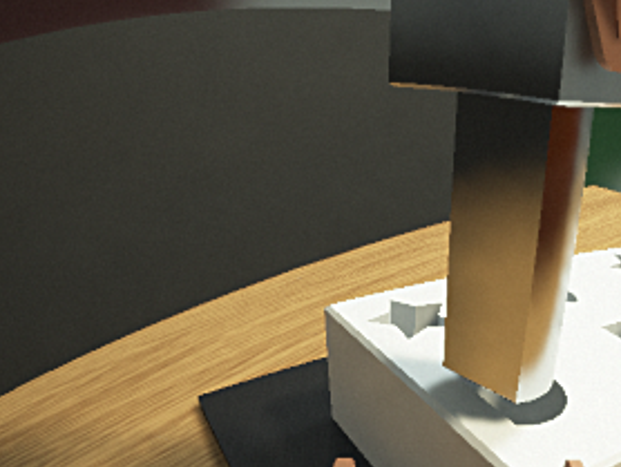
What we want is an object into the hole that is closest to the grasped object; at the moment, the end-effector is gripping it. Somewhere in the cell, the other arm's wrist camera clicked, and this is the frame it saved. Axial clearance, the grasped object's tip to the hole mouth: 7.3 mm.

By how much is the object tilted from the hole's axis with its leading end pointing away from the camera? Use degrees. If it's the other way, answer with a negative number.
0

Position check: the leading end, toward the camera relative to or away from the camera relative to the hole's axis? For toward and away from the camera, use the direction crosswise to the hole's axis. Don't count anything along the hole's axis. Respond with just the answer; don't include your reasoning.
Toward

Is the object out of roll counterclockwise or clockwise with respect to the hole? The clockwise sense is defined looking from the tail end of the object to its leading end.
Counterclockwise

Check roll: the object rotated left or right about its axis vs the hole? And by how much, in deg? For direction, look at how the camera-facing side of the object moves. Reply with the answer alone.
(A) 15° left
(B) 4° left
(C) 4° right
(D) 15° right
D

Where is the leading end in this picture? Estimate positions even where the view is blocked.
(497, 374)

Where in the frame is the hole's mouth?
(513, 392)

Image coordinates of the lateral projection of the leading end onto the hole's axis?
(515, 373)
